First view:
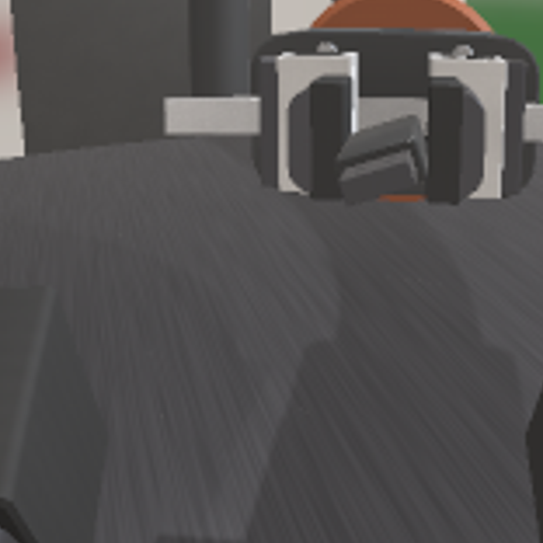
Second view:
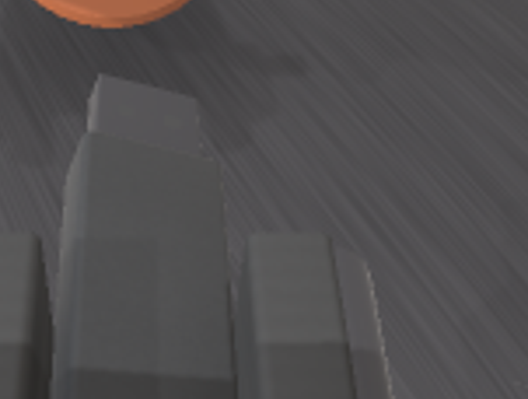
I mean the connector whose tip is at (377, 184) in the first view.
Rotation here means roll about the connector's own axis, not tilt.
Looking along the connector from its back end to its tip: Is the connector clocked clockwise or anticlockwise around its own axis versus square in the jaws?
clockwise
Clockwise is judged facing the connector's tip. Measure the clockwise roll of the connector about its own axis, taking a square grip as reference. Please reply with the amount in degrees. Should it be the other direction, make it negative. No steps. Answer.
-19
